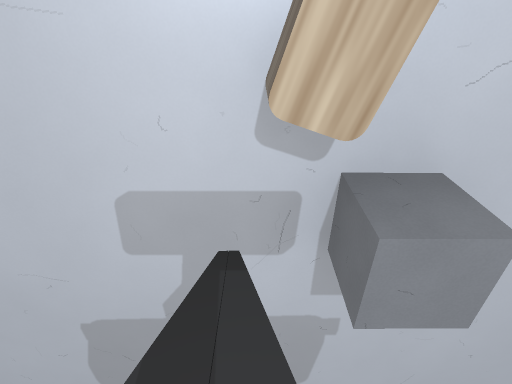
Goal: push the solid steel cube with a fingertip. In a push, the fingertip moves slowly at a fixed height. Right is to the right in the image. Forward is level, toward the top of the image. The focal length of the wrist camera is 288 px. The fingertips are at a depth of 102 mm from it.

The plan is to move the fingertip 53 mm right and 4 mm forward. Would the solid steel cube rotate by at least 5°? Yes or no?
No

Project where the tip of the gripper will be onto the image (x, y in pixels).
(382, 255)

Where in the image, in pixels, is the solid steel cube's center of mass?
(400, 245)
